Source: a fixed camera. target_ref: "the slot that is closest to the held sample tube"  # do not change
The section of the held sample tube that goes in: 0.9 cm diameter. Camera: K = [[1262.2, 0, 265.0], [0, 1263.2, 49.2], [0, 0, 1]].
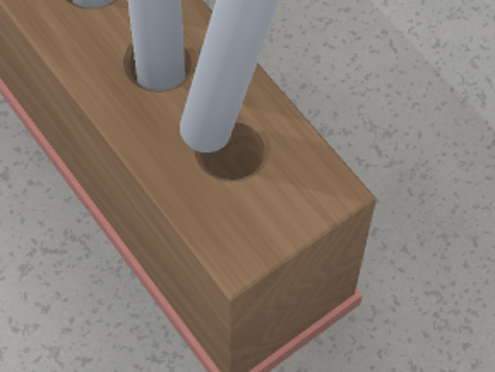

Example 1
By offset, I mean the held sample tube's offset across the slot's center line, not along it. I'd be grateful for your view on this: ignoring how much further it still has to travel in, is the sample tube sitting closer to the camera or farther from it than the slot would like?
farther
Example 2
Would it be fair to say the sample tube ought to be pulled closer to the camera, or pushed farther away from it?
pulled
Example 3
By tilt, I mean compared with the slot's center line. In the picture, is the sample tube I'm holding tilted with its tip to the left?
Yes
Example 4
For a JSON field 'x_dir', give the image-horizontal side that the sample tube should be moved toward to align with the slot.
right
